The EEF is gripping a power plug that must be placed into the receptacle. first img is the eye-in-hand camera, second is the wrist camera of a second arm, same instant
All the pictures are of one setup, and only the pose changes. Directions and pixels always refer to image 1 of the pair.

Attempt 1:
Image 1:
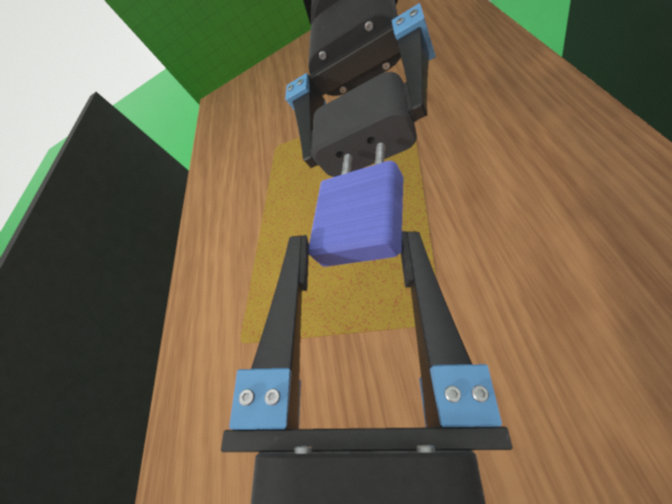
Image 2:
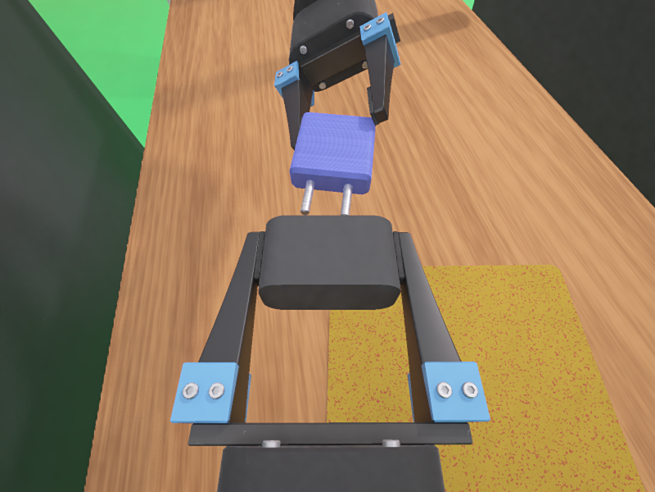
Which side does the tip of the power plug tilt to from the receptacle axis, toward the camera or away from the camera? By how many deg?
1° toward
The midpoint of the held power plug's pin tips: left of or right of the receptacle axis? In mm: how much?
4.7 mm right
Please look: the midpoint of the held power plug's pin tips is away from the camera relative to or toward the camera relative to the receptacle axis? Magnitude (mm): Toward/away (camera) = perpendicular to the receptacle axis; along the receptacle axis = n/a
2.7 mm toward
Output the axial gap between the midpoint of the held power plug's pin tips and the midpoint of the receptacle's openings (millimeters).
6.1

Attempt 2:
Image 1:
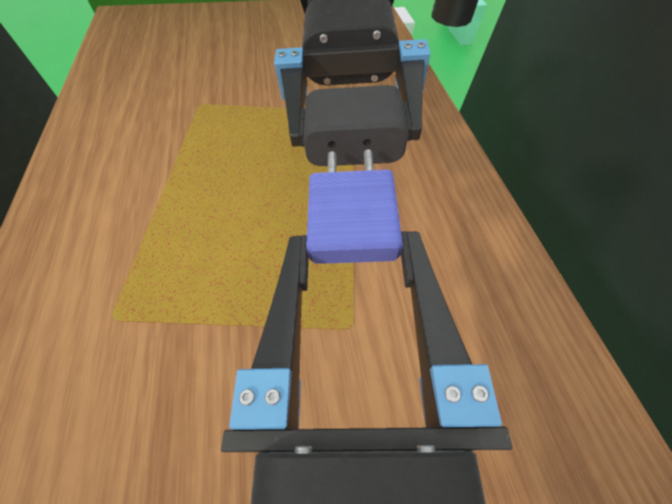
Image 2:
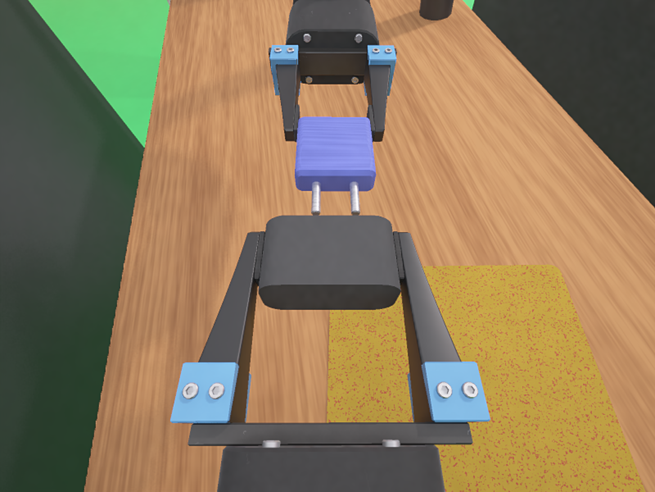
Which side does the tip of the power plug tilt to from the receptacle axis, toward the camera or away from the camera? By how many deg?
0°
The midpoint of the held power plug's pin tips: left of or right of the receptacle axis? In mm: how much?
0.0 mm
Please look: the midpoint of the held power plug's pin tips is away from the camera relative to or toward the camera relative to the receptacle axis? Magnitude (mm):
0.0 mm
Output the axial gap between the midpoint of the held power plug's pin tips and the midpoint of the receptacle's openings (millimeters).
7.4
